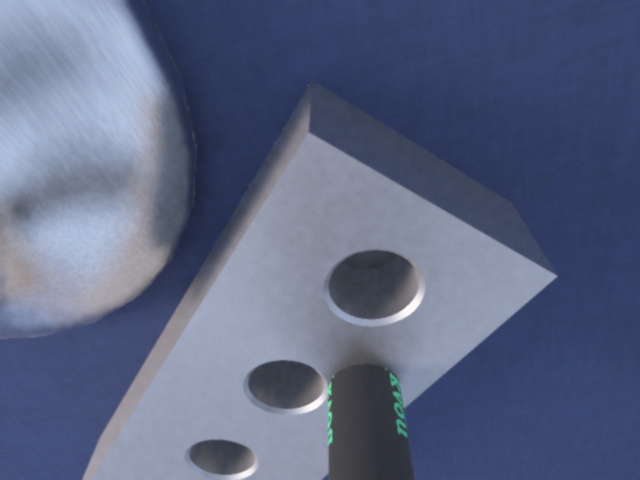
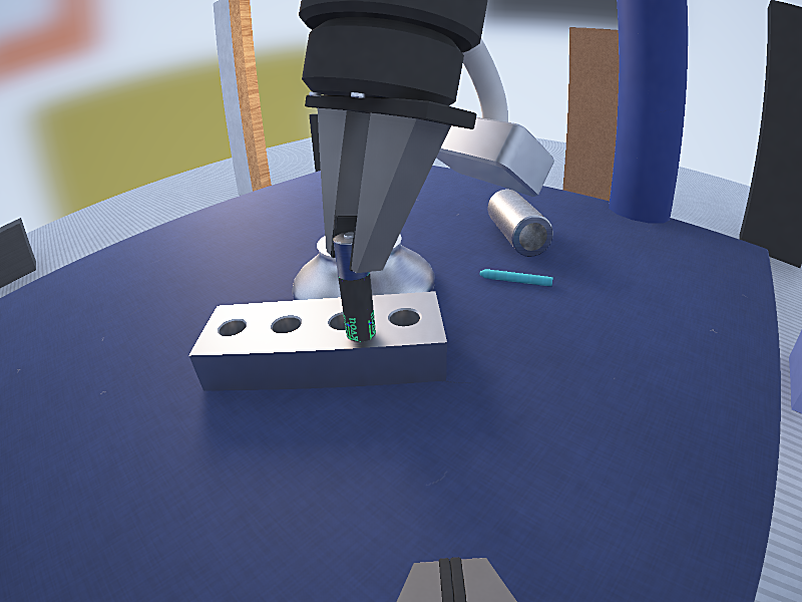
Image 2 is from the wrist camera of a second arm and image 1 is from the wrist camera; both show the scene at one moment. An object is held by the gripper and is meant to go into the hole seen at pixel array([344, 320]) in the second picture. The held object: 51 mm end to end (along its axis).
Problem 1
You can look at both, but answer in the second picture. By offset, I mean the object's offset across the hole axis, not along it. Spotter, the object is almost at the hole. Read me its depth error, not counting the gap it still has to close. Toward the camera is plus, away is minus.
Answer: +13.8 mm
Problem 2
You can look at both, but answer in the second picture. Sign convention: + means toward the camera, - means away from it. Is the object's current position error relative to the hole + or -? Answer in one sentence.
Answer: The error is +.
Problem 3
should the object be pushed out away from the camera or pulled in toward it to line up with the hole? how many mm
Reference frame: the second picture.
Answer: pushed out away from the camera, 13.8 mm
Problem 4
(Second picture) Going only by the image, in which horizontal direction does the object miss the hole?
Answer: Rightward
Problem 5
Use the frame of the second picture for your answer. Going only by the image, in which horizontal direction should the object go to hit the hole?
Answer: Leftward
